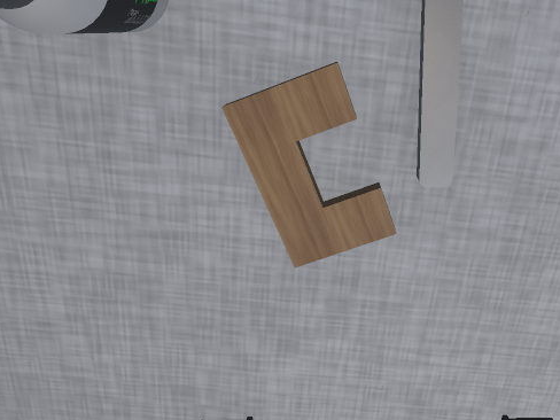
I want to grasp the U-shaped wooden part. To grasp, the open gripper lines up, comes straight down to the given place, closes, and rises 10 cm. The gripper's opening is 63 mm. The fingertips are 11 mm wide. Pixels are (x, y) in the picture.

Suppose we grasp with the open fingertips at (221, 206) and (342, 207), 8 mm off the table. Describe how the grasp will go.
A finger hits the U-shaped wooden part on the way in.
